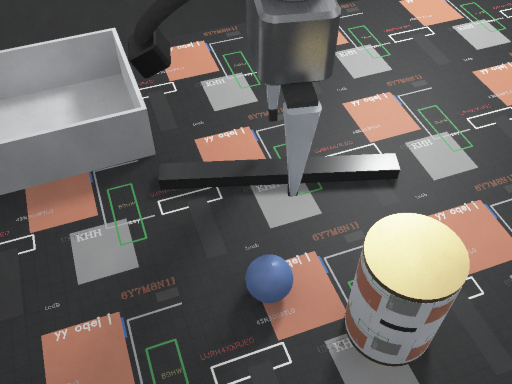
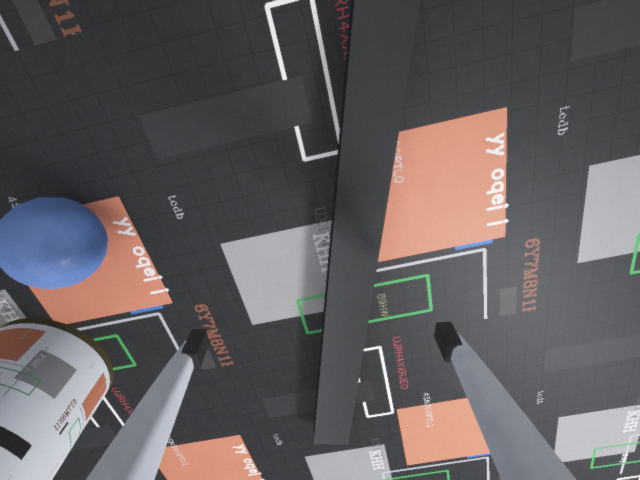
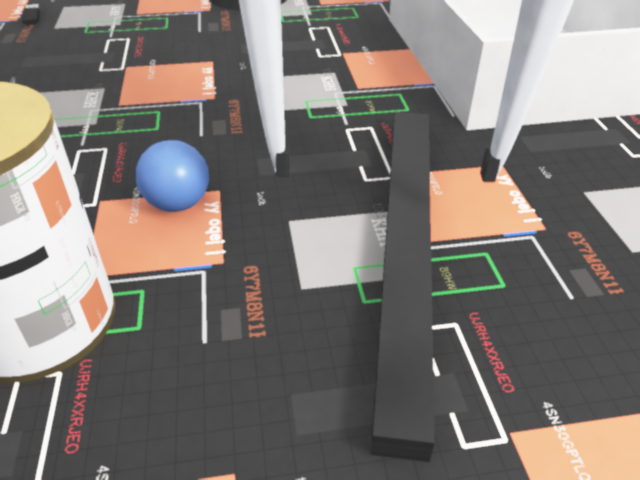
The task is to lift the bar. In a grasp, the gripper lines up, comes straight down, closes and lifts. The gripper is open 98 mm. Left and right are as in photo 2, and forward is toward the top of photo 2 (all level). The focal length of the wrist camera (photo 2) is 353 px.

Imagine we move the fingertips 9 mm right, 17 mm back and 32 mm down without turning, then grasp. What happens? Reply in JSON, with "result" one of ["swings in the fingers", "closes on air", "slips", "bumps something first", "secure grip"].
{"result": "closes on air"}

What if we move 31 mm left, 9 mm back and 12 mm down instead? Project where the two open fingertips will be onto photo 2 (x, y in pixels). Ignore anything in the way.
(151, 334) and (358, 328)

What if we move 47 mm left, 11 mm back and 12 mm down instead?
(119, 339) and (326, 332)

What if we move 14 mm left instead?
(175, 336) and (401, 329)

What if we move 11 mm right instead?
(234, 335) and (459, 328)

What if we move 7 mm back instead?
(210, 348) and (432, 341)

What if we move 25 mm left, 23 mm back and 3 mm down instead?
(162, 369) and (371, 362)

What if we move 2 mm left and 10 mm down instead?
(209, 320) and (422, 314)
